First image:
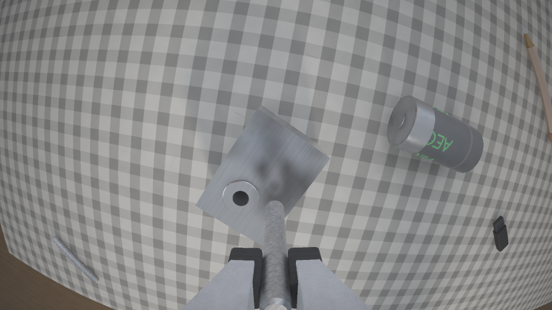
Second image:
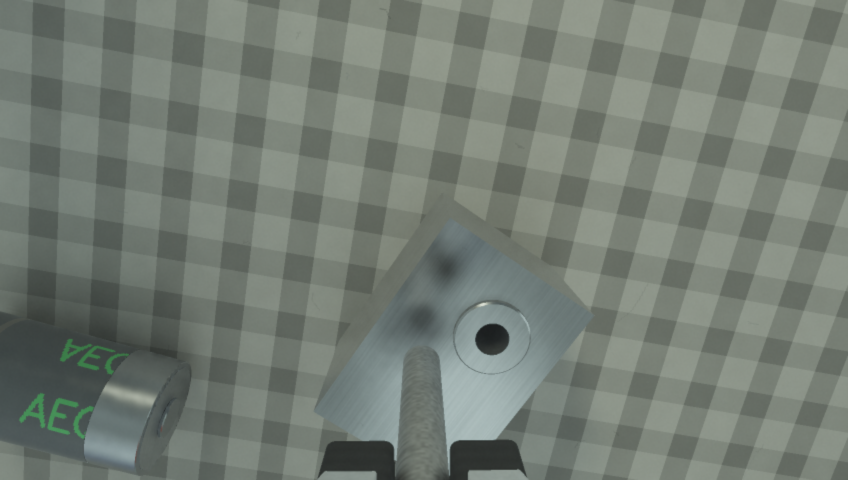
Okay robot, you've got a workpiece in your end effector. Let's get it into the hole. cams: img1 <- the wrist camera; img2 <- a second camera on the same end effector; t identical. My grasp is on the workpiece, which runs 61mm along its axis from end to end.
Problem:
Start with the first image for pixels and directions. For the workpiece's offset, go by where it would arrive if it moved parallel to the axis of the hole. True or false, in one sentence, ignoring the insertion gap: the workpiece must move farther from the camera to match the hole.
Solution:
True, it must move farther from the camera.
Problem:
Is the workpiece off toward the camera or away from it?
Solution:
toward
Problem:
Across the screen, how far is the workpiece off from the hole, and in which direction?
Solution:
16 mm to the right
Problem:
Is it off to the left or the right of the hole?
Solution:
right
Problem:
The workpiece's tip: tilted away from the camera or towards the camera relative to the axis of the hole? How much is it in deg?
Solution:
0 deg
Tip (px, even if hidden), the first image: [274, 207]
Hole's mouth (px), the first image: [240, 198]
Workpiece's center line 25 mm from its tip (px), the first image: [275, 236]
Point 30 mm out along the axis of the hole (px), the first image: [231, 228]
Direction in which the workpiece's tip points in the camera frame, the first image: [-0.01, -0.23, 0.97]
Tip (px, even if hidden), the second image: [421, 360]
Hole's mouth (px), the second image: [492, 339]
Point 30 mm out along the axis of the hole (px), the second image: [514, 408]
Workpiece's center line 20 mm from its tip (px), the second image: [421, 410]
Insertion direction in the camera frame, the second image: [-0.01, -0.23, 0.97]
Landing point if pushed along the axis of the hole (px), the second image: [421, 340]
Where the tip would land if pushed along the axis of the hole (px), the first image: [274, 198]
